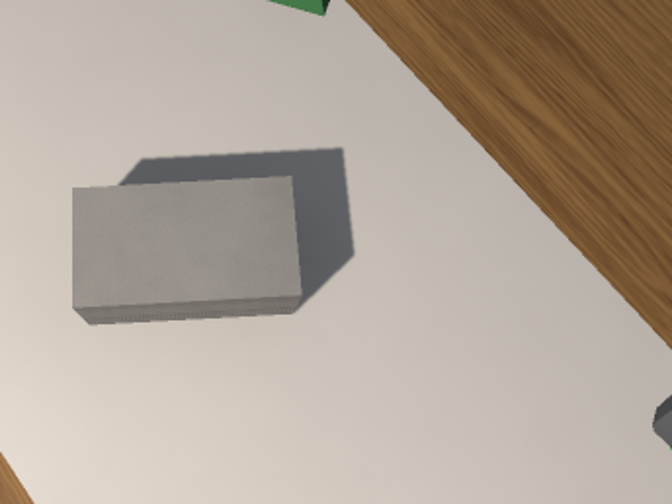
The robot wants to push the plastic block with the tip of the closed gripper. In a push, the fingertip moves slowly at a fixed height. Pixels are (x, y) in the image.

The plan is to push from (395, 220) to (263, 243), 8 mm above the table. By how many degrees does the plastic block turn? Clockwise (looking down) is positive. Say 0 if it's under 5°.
0
